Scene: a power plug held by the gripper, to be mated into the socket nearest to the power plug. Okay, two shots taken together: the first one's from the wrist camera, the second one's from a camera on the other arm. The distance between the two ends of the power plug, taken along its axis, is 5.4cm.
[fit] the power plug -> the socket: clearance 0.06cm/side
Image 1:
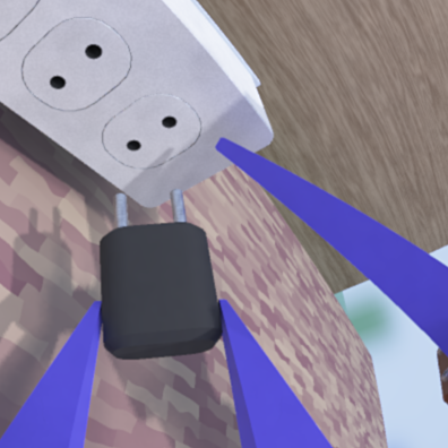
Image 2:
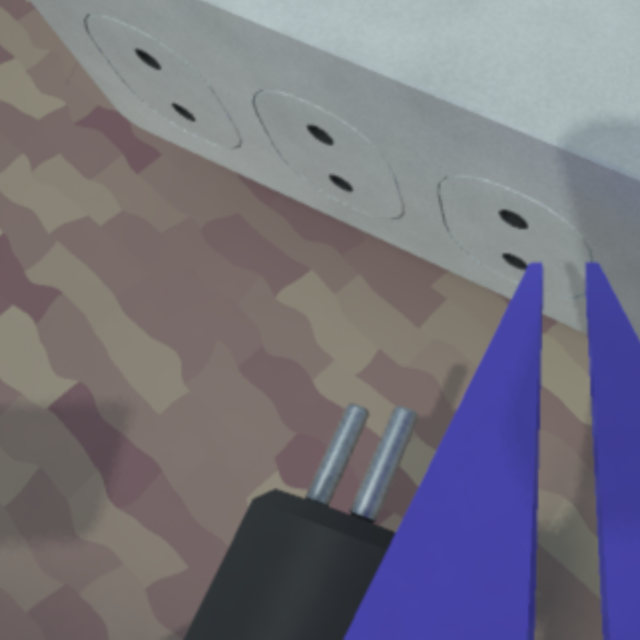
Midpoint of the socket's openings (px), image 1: [151, 134]
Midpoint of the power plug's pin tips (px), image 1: [148, 193]
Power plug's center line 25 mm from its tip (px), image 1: [154, 259]
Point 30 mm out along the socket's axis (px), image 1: [153, 186]
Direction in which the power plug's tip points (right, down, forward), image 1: [-0.10, -0.87, 0.48]
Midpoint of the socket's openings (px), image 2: [514, 241]
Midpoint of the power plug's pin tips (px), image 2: [382, 408]
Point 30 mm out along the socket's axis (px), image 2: [437, 378]
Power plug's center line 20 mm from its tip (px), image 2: [328, 531]
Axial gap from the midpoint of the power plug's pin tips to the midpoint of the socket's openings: 39.0 mm
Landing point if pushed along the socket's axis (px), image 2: [489, 226]
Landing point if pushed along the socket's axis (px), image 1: [146, 123]

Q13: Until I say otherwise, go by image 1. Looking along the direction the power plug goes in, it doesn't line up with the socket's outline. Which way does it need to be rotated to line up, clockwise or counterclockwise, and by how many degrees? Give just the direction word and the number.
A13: counterclockwise 39

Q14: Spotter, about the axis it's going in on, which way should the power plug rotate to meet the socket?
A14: Counterclockwise

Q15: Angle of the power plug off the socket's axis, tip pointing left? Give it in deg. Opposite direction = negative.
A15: +3

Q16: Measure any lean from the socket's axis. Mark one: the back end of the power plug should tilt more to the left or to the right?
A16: left

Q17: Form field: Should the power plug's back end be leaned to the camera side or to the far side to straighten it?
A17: The back end should be leaned 7° to the camera side.

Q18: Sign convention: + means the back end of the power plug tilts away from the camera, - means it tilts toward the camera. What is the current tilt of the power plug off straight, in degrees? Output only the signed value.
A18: +7

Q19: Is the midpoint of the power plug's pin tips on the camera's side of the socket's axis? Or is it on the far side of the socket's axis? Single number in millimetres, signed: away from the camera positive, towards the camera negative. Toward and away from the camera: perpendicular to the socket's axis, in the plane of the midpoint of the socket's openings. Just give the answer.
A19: -5.6

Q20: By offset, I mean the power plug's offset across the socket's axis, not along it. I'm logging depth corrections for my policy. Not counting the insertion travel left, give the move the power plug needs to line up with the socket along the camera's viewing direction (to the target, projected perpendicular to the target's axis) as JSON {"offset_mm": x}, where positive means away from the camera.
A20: {"offset_mm": 5.6}

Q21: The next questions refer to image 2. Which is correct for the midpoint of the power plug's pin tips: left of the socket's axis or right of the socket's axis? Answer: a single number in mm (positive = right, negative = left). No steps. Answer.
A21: -5.9
